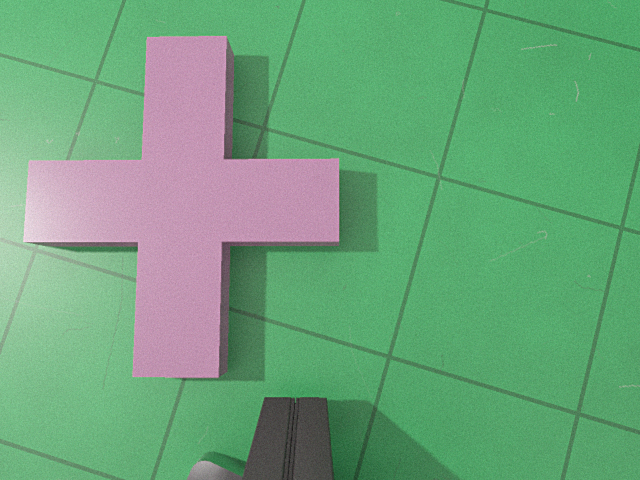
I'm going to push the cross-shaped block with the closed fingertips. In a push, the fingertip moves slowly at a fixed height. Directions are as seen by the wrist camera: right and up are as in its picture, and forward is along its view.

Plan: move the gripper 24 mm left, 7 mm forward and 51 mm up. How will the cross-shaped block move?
It slides along with almost no turn.

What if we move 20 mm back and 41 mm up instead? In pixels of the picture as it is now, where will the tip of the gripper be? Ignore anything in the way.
(293, 265)

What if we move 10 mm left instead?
(259, 421)
